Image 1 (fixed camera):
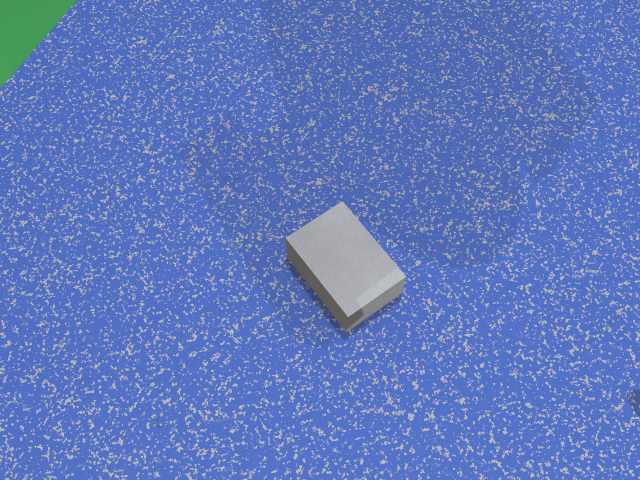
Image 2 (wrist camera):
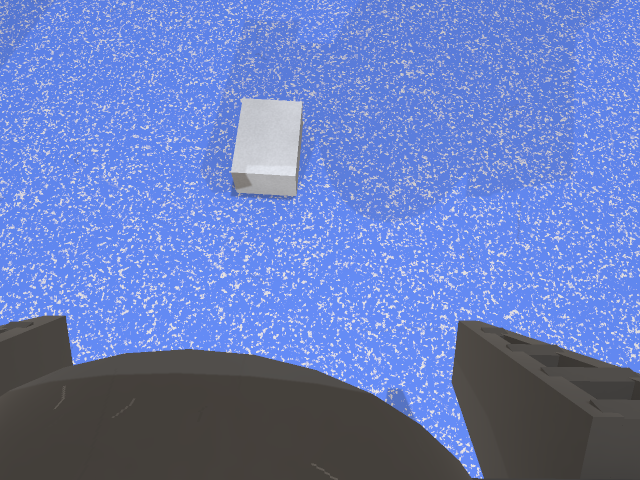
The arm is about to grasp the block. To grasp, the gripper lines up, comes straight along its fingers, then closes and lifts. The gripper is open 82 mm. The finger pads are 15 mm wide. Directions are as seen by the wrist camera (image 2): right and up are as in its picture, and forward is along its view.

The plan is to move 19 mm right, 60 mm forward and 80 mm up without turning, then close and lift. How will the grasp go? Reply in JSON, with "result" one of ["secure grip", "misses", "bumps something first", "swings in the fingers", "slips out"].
{"result": "misses"}

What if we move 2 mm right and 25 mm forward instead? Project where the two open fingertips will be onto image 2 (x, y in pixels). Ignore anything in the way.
(128, 325) and (435, 329)
